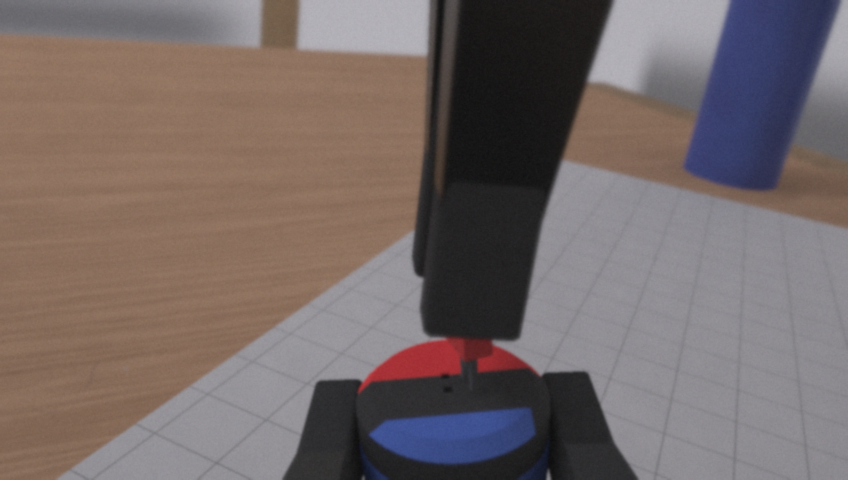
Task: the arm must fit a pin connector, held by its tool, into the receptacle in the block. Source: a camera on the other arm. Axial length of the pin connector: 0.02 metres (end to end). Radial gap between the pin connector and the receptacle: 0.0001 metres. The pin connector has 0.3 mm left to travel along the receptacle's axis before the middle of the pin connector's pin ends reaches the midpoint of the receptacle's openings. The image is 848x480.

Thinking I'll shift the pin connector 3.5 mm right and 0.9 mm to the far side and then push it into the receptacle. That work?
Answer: No. That move goes the wrong way. Tilt the pin connector's rear end 4° to the near side, pivoting on its leading end. Turn it 15° clockwise, as seen from its rear end. Move the pin connector 3.5 mm left and 0.9 mm to the far side. Then guide it straight in.
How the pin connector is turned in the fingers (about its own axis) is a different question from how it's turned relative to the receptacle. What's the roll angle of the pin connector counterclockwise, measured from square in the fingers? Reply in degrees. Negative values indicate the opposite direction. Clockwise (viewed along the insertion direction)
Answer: 15
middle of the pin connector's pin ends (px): (469, 383)
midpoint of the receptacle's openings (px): (446, 382)
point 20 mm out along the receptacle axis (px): (442, 266)
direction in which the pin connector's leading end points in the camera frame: [0.06, 0.94, 0.35]
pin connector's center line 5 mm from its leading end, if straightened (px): (468, 355)
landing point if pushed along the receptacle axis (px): (469, 384)
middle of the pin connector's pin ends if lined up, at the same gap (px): (446, 380)
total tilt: 4°
